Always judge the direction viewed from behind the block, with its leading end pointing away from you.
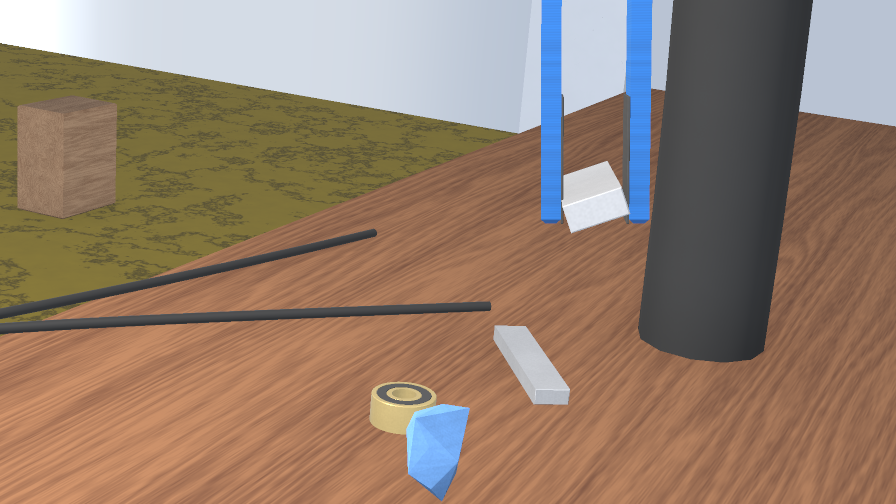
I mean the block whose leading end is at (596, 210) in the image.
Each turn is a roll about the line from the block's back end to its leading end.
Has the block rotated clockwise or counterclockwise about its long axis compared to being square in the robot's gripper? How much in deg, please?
Clockwise, 19 degrees
